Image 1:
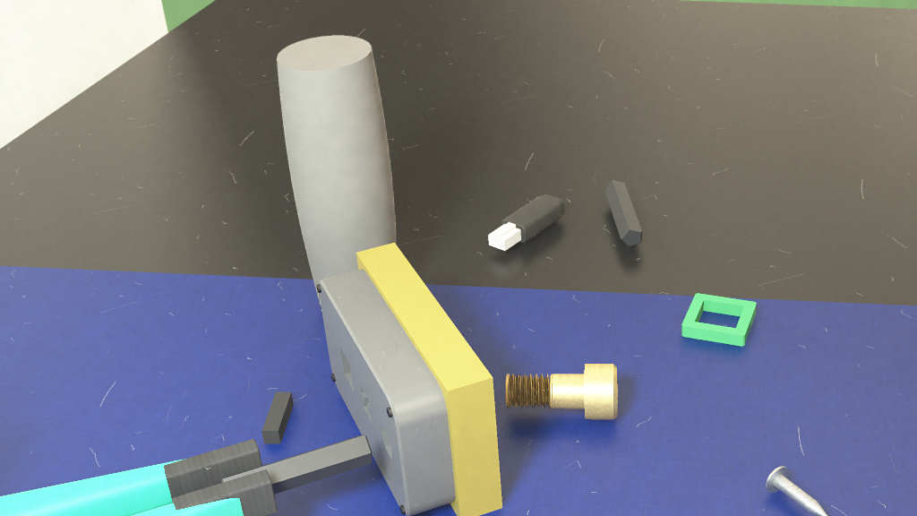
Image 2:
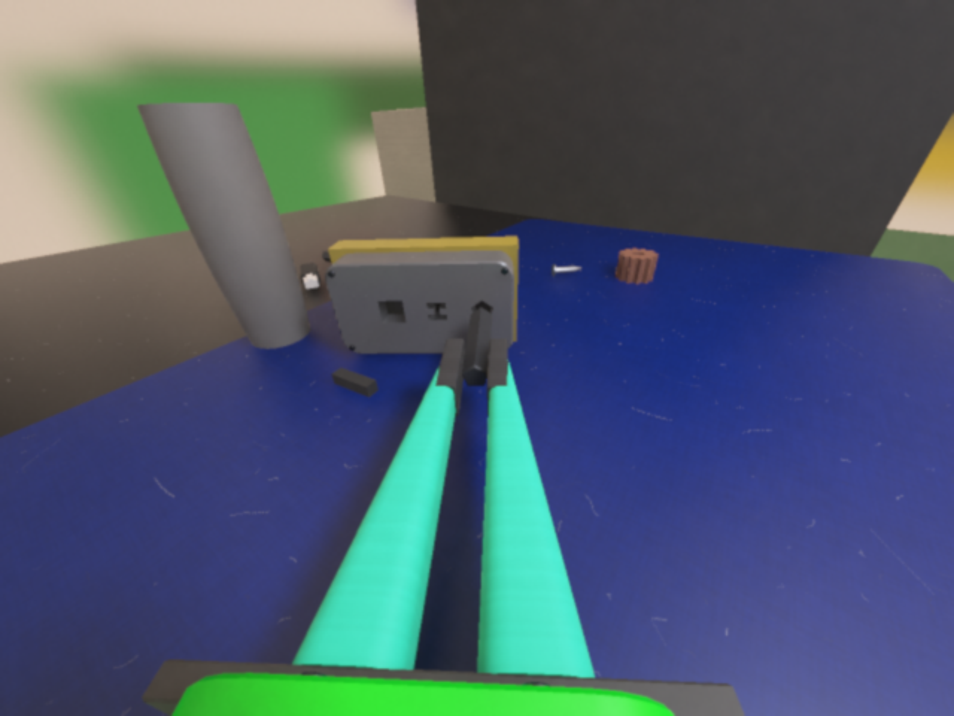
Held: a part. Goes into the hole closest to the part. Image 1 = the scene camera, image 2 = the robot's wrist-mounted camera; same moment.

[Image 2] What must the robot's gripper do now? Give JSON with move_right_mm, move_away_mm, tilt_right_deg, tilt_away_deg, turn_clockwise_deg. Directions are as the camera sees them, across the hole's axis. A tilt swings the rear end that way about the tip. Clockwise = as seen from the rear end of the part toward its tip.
{"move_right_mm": 0.1, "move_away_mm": 0.1, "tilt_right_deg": 0, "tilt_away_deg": 0, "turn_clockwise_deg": 0}
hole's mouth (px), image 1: (386, 441)
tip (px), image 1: (368, 447)
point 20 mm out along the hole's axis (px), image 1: (339, 456)
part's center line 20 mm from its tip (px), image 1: (320, 462)
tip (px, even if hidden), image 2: (481, 316)
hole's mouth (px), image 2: (482, 311)
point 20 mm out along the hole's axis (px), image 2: (480, 327)
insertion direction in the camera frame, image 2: [0.04, -0.56, 0.83]
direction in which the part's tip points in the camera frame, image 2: [0.04, -0.56, 0.83]
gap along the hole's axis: 7.8 mm
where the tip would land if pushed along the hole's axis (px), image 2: (482, 311)
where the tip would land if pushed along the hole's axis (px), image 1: (386, 441)
